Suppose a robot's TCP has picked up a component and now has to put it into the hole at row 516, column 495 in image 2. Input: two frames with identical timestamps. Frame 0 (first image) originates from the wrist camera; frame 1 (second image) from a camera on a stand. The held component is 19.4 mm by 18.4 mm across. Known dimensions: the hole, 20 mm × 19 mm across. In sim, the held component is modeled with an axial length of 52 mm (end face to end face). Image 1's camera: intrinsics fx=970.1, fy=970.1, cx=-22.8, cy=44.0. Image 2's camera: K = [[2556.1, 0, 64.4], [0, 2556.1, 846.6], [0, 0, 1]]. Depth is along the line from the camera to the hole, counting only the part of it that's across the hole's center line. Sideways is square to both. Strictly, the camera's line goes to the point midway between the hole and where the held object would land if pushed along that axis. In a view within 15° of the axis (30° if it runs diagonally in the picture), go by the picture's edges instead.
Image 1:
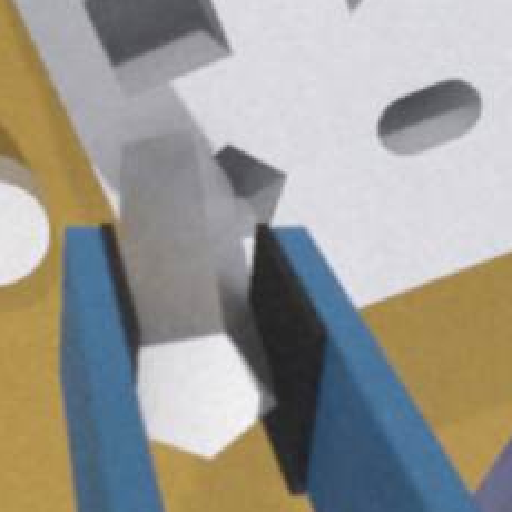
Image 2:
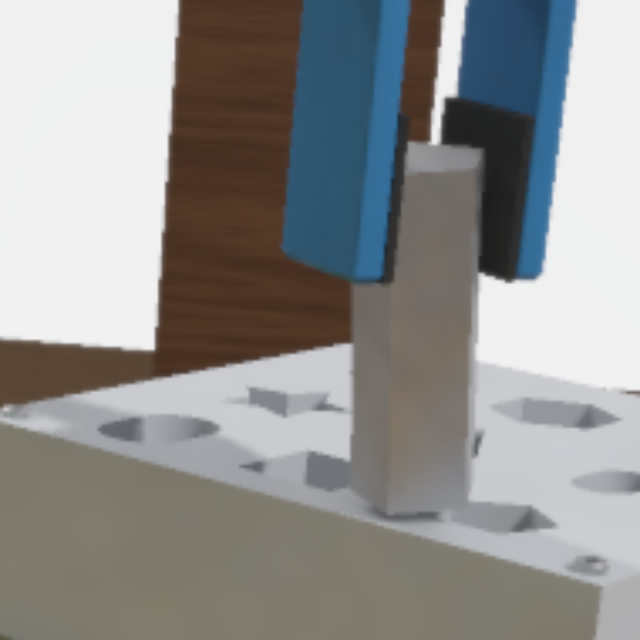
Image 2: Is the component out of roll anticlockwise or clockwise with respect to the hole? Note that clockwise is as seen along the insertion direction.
Clockwise
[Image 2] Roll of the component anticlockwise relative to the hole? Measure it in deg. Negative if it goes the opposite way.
-25
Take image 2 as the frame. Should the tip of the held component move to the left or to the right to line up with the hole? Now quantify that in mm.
12.6 mm right
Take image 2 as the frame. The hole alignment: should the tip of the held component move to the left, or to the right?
Right
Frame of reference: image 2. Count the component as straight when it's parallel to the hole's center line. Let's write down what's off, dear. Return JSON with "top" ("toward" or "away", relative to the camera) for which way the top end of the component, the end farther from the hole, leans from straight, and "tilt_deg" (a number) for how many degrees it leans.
{"top": "toward", "tilt_deg": 7}
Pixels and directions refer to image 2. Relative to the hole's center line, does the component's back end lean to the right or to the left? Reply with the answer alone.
Left
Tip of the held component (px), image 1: (169, 177)
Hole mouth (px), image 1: (230, 197)
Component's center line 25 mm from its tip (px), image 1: (178, 264)
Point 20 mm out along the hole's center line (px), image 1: (262, 259)
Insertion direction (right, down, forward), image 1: [0.00, -0.34, 0.94]
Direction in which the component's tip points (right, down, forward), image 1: [0.13, -0.39, 0.91]
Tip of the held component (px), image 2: (415, 493)
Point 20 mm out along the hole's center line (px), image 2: (510, 389)
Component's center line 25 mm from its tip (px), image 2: (419, 337)
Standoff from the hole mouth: 2.9 mm
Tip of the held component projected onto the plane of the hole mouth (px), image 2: (413, 511)
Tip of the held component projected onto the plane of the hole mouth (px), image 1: (166, 170)
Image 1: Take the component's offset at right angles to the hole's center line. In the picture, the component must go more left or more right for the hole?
More right
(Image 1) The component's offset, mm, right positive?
-8.1 mm
